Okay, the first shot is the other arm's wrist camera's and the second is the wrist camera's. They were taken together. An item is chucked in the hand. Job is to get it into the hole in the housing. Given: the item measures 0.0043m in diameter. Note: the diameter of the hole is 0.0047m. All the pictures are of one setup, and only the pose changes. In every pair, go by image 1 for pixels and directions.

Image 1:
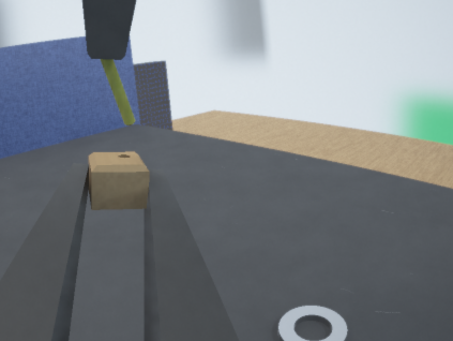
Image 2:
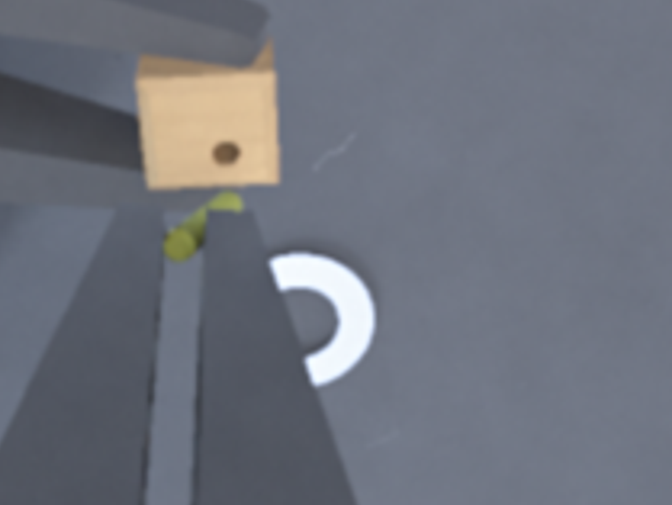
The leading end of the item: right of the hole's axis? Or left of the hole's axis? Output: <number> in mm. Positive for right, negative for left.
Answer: +2

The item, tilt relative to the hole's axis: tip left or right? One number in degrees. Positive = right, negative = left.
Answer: +21

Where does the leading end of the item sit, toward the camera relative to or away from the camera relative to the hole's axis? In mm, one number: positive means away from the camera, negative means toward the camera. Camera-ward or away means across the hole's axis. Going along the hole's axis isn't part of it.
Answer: +1
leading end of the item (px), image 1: (130, 123)
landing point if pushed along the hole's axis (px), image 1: (129, 155)

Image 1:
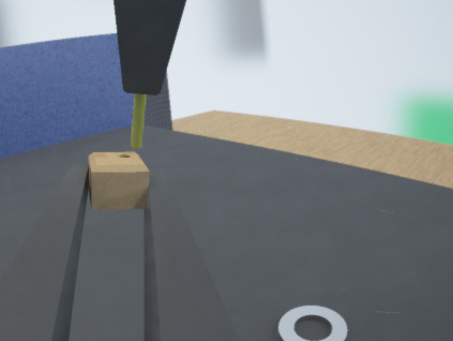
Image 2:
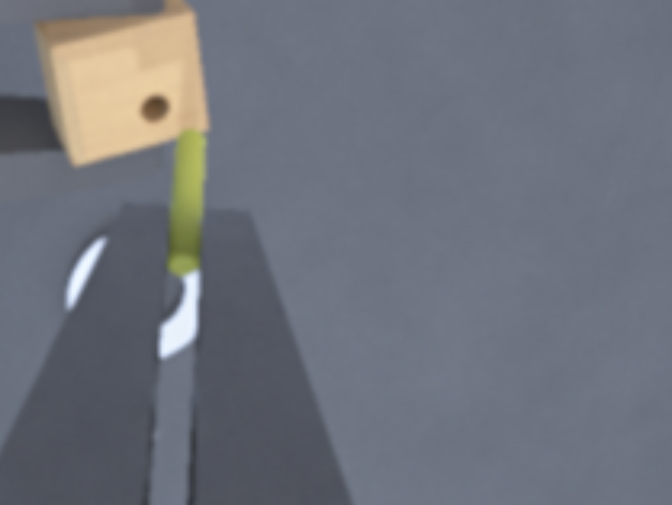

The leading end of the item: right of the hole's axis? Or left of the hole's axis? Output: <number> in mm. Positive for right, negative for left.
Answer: +4

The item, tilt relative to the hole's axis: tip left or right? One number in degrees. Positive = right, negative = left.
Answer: -2

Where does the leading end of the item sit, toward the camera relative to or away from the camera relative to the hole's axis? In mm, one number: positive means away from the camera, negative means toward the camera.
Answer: +5
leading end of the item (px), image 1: (136, 146)
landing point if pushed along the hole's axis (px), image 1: (135, 153)

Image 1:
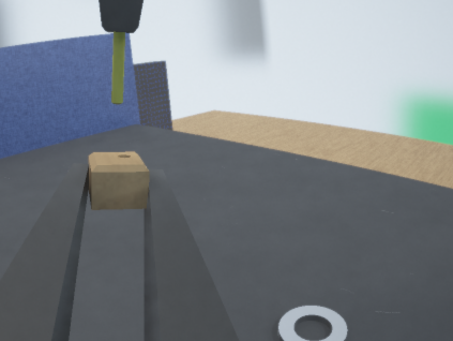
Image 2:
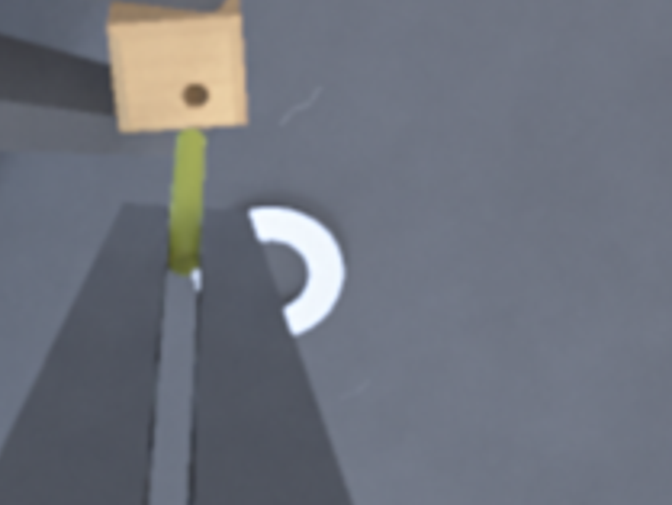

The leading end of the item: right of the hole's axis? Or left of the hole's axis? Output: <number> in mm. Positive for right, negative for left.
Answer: -3

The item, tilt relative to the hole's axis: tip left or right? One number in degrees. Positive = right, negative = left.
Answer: 0

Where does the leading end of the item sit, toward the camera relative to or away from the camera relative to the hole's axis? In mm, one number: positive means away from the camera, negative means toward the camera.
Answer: -1
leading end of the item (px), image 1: (117, 103)
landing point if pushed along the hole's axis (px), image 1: (115, 156)

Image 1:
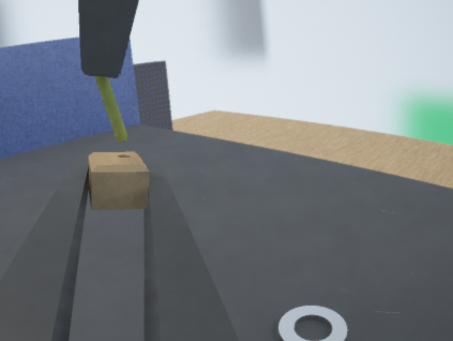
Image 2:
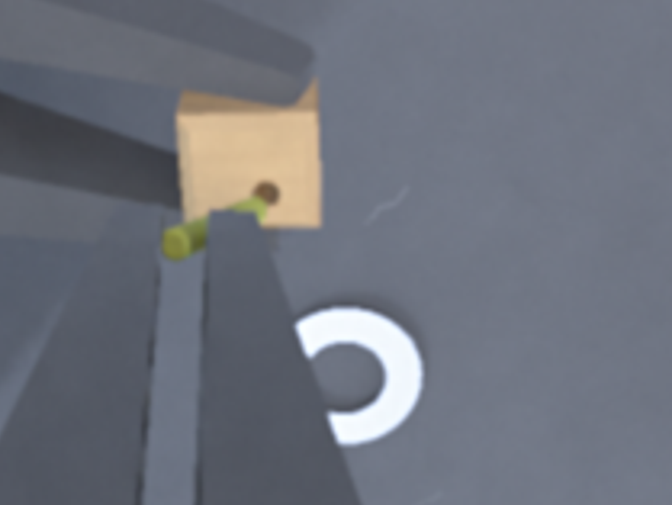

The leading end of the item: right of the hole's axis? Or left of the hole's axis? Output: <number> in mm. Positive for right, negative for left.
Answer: -1

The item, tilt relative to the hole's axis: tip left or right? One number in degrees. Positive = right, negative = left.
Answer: +18

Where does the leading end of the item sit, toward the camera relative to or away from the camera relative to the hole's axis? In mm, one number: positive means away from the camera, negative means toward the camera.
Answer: -1
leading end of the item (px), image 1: (122, 139)
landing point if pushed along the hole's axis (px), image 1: (122, 157)
